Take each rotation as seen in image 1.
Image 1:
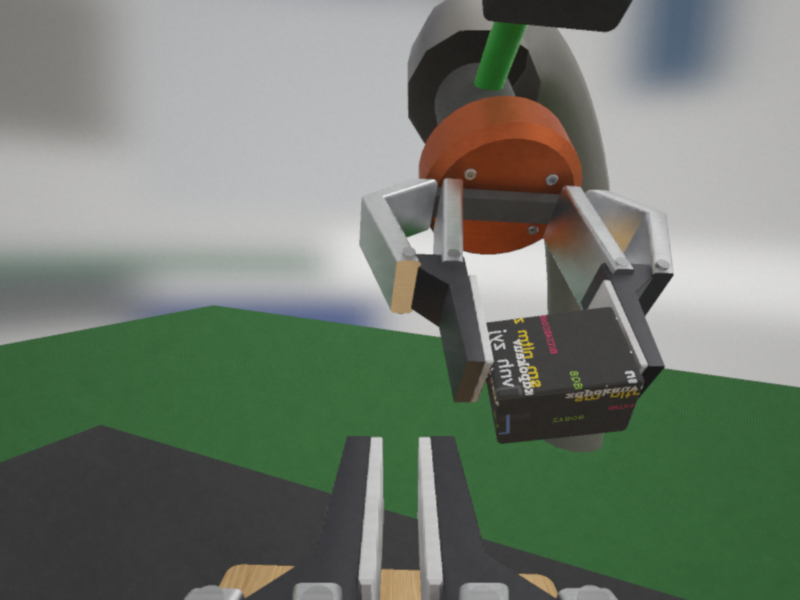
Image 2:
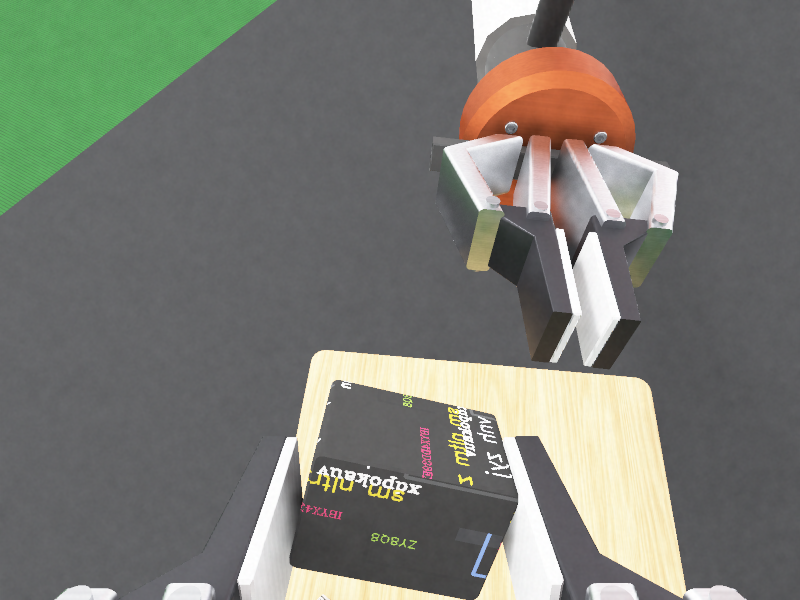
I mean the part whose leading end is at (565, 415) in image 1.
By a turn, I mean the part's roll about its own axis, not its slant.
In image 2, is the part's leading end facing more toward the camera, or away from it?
away

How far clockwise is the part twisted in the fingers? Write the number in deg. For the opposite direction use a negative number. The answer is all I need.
-14
